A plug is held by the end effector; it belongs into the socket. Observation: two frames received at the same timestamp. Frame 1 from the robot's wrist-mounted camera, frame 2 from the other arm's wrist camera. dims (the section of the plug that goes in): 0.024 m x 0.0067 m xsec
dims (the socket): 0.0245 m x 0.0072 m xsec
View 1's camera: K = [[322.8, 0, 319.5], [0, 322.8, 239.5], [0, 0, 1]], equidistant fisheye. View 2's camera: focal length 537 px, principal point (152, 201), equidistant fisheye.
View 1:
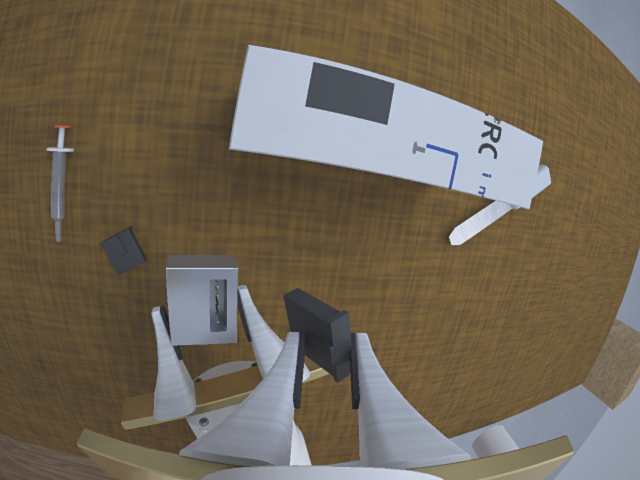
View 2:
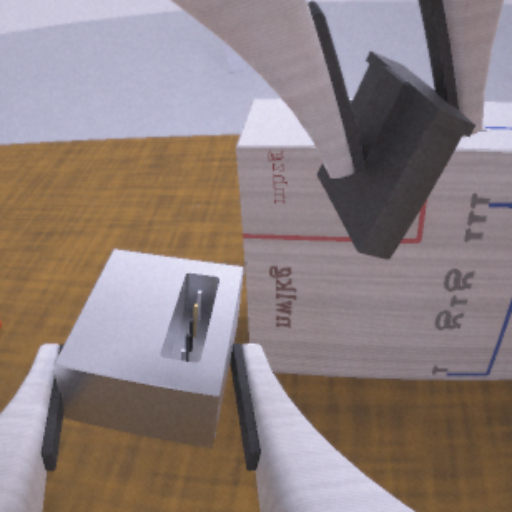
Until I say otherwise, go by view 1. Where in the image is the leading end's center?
(295, 318)
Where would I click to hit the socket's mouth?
(218, 306)
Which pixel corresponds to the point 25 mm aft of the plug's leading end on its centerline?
(342, 349)
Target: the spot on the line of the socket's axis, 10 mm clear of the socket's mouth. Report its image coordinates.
(220, 318)
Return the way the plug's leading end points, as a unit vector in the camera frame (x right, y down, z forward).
[-0.64, -0.22, 0.74]
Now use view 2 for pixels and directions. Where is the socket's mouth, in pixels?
(192, 313)
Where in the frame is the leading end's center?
(350, 214)
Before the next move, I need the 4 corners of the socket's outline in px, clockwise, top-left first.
(186, 272), (220, 277), (199, 363), (158, 356)
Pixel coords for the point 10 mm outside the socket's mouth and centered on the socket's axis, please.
(194, 272)
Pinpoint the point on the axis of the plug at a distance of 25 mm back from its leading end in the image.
(417, 84)
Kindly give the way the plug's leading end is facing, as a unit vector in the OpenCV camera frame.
[-0.29, 0.81, 0.51]
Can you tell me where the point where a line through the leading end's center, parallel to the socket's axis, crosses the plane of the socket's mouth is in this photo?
(327, 312)
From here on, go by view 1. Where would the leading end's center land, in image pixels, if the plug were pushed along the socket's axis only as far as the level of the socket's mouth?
(279, 292)
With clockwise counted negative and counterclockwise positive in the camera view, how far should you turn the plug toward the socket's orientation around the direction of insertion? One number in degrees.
-15°
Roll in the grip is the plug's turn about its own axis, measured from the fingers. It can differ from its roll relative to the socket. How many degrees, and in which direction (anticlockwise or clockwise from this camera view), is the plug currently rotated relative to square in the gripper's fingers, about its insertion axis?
9°, anticlockwise
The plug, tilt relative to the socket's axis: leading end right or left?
left
